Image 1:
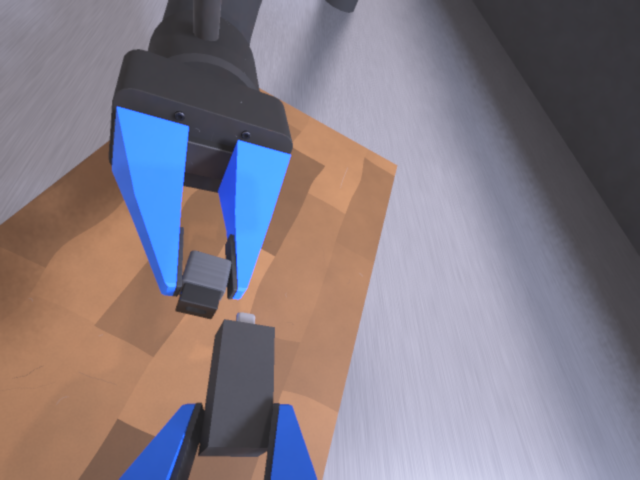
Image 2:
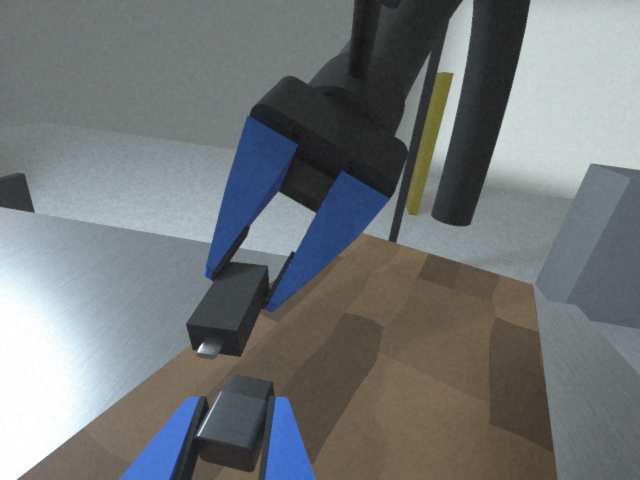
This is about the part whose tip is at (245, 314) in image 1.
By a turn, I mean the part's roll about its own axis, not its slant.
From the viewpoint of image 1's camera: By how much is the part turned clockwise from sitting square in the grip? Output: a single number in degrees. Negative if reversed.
26
